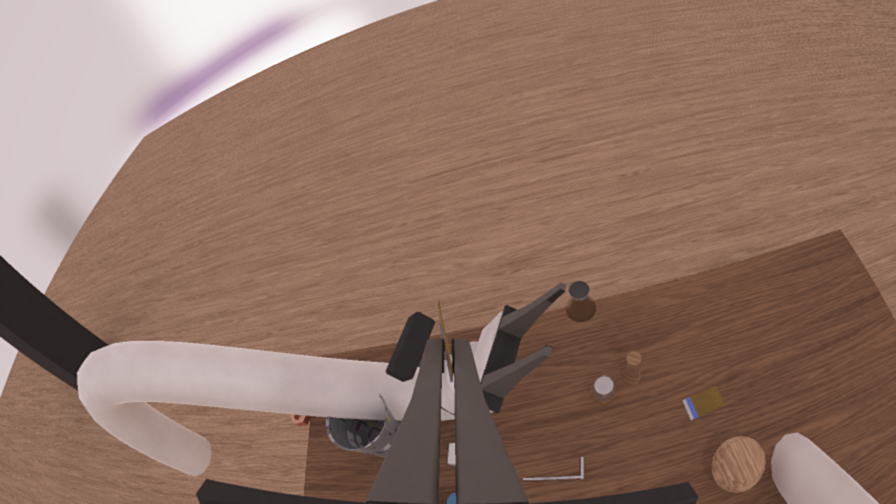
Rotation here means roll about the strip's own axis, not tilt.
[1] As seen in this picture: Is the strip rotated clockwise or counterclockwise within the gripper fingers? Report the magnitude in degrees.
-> 11° counterclockwise

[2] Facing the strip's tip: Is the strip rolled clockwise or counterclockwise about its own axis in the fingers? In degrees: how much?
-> 11° clockwise

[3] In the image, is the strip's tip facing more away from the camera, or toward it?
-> Away

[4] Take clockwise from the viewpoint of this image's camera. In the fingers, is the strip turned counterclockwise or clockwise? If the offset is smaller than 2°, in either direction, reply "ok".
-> Counterclockwise

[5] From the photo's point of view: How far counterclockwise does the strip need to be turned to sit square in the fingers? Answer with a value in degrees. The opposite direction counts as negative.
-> -11
